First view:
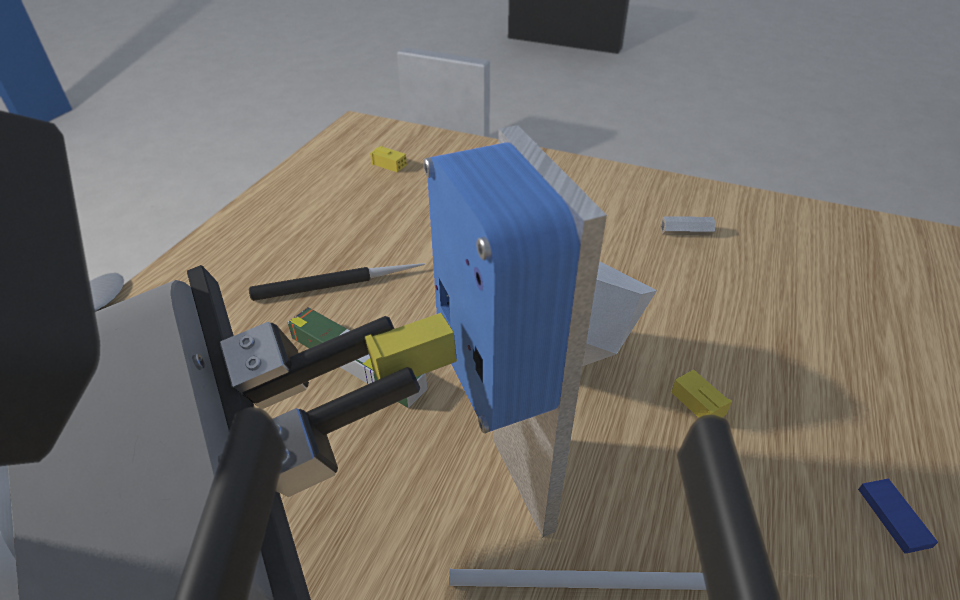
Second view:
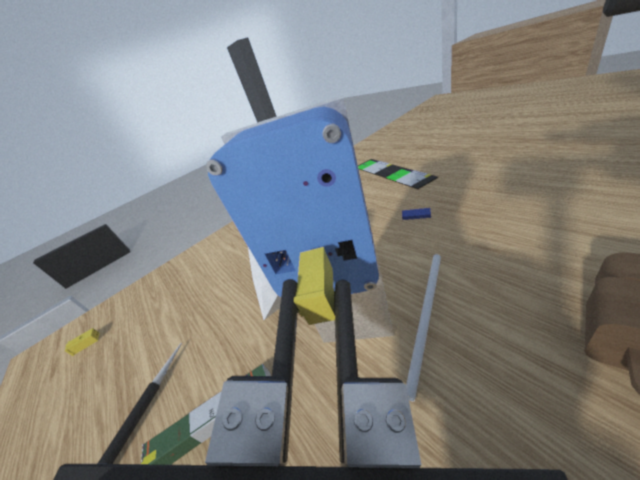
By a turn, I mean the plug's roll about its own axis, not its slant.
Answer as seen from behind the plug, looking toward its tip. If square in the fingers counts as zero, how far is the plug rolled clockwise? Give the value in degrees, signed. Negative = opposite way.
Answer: -19
